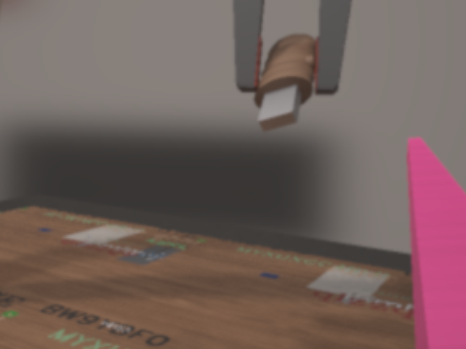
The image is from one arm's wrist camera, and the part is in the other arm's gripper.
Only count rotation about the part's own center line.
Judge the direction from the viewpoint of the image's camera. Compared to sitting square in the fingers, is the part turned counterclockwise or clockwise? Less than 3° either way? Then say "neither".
counterclockwise
